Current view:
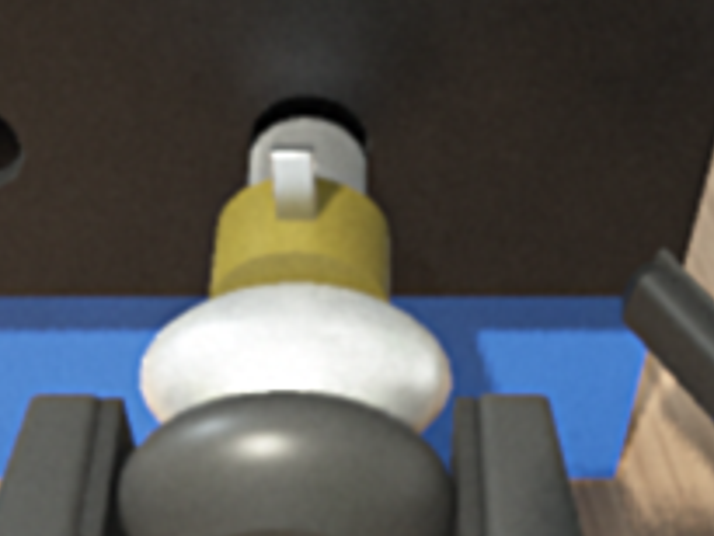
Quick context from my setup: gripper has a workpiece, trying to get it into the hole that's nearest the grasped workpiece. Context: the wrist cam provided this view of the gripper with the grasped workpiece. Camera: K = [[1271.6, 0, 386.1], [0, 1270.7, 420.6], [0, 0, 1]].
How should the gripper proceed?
It's lined up and straight, so slide it straight in.
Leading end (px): (308, 161)
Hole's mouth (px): (309, 144)
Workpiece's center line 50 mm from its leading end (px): (289, 507)
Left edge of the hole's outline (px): (250, 140)
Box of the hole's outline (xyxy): [250, 98, 367, 188]
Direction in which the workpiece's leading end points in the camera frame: [0.00, -0.80, 0.60]
